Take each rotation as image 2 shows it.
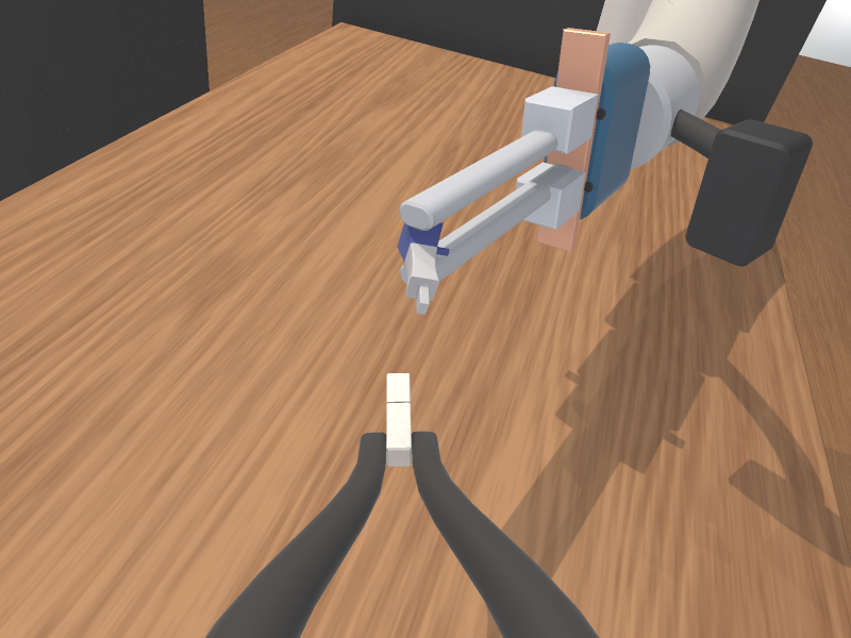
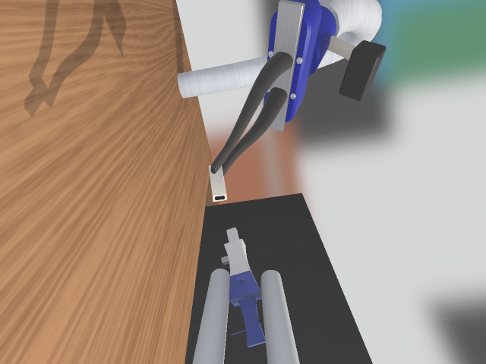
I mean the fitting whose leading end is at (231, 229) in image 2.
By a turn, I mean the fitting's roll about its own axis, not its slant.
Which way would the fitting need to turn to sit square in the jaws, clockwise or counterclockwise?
Clockwise
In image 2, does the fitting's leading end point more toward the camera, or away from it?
Away
